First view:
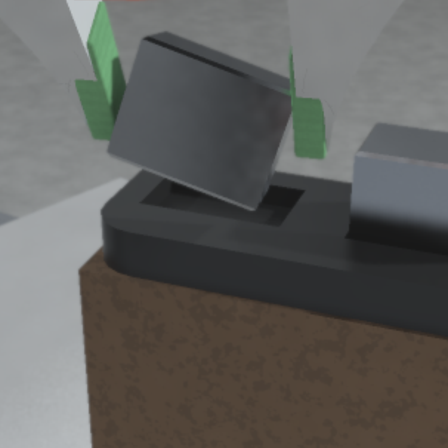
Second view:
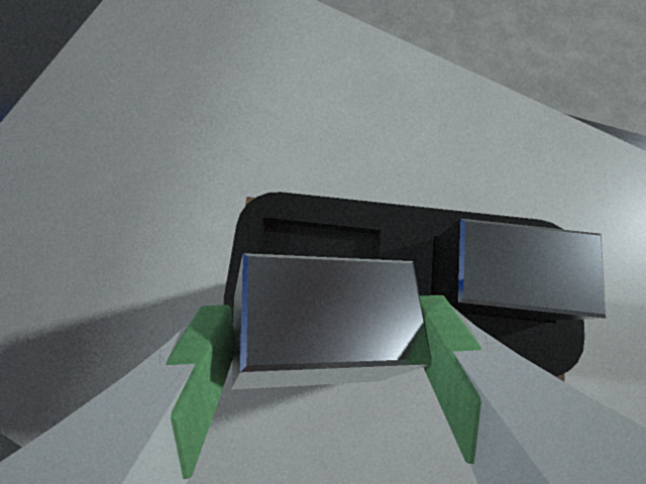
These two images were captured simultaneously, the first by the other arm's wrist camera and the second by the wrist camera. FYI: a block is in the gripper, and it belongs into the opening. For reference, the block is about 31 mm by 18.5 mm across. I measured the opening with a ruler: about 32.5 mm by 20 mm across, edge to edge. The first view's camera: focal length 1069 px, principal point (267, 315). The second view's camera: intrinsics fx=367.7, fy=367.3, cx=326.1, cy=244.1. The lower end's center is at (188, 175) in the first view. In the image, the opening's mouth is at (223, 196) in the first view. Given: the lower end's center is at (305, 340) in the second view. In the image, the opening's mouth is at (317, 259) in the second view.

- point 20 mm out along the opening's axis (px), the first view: (224, 111)

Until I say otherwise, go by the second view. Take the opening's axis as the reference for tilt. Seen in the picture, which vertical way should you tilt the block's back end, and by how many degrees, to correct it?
Down, 14°

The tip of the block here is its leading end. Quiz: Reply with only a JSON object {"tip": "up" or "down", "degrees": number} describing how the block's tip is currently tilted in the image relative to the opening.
{"tip": "down", "degrees": 14}
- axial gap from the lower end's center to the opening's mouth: 1.36 cm
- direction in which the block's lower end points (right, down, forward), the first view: [-0.34, 0.88, 0.33]
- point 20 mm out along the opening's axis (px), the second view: (316, 241)

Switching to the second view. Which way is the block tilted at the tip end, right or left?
Left

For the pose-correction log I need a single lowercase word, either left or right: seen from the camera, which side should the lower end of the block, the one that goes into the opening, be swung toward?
right
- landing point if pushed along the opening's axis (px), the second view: (308, 339)
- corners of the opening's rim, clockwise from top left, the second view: (262, 217), (381, 229), (375, 303), (251, 289)
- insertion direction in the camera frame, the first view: [-0.03, 0.85, 0.52]

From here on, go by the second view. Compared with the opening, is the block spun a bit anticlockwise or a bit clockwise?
anticlockwise

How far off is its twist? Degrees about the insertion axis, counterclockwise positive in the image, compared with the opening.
+9
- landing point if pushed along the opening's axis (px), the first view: (189, 236)
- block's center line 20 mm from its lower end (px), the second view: (332, 314)
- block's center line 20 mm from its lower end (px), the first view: (220, 80)
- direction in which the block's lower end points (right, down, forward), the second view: [-0.28, 0.44, 0.85]

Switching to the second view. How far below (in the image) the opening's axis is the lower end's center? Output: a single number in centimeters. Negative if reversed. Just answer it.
+2.06

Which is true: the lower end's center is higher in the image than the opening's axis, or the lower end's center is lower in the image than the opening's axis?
lower

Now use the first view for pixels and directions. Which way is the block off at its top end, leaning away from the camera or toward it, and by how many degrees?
Away from the camera, 10°
